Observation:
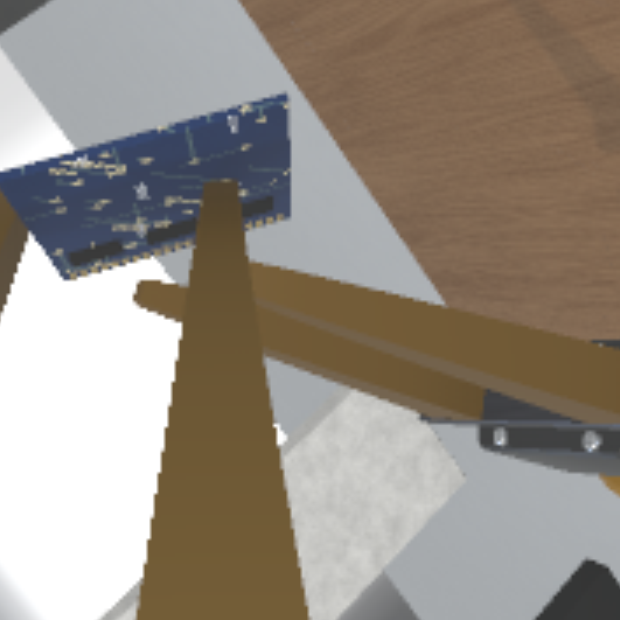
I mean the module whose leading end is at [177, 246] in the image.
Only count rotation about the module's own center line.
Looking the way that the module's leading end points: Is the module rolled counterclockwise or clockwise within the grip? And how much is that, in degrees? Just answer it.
counterclockwise, 18.2°

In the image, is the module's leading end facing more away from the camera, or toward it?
away

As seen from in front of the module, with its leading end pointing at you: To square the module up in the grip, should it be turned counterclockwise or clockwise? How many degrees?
counterclockwise, 18.2°

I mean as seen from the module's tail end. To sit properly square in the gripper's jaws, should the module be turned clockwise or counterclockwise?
clockwise

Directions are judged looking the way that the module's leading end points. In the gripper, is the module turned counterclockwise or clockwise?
counterclockwise
